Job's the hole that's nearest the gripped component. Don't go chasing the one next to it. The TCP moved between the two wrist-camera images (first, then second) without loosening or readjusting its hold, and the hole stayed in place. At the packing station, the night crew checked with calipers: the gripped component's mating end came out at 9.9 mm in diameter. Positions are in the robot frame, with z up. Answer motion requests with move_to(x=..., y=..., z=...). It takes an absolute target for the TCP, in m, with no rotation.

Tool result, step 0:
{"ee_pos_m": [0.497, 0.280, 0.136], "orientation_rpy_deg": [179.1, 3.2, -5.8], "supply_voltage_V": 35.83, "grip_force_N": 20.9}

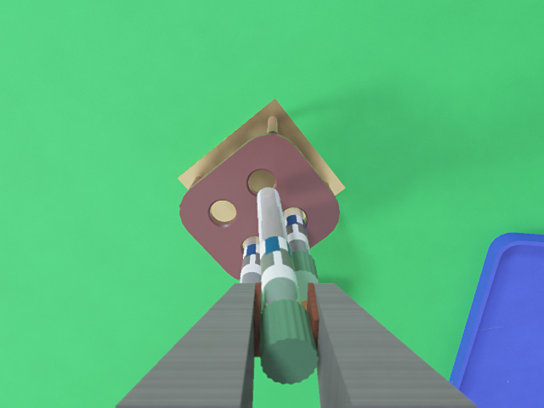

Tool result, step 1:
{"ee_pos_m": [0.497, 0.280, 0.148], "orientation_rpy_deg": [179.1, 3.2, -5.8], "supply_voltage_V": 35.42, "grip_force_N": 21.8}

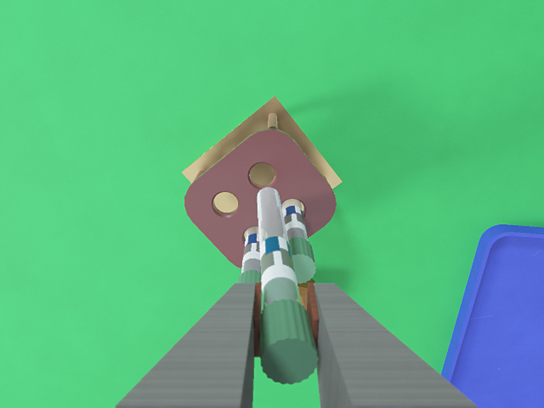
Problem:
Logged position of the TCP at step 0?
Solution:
[0.497, 0.280, 0.136]

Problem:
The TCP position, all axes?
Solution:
[0.497, 0.280, 0.148]
